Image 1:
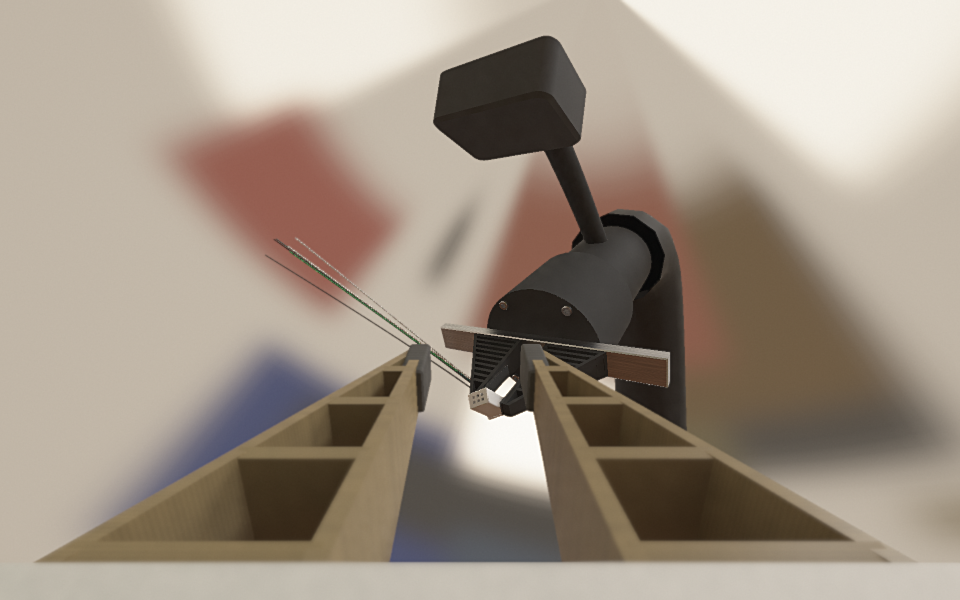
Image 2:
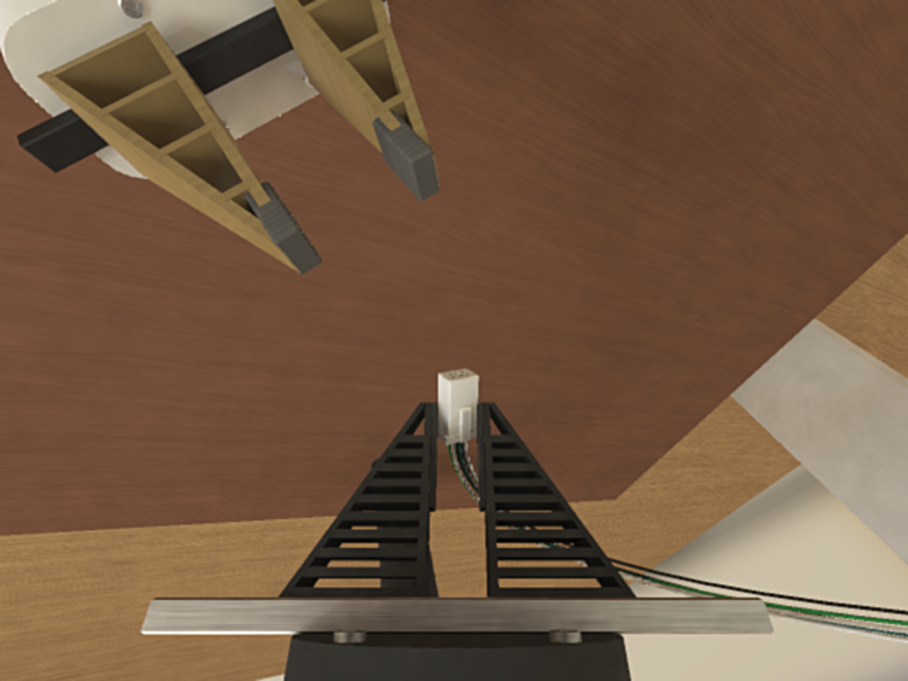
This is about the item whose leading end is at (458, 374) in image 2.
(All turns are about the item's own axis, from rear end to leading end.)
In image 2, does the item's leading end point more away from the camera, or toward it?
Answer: toward
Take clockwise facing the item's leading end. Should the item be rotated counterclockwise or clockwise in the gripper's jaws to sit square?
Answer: clockwise
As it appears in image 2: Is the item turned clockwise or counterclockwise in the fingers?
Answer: counterclockwise
